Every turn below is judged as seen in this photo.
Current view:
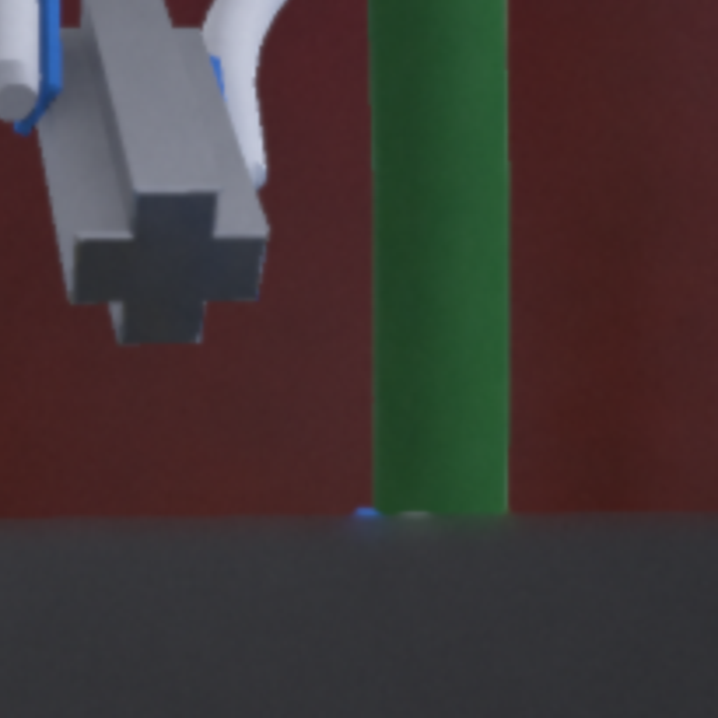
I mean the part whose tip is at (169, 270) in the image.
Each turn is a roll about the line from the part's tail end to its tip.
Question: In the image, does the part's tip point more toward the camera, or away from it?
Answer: toward

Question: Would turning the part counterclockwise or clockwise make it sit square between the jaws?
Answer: clockwise
